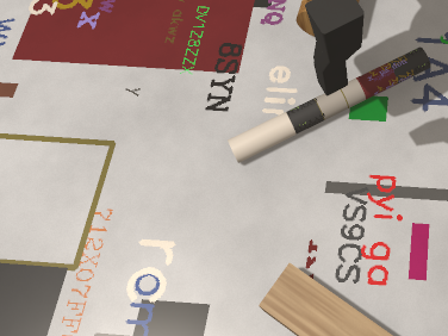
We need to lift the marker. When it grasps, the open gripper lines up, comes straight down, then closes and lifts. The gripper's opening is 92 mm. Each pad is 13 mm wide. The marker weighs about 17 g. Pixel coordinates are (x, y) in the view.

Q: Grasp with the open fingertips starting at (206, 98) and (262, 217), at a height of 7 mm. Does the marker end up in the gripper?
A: Yes
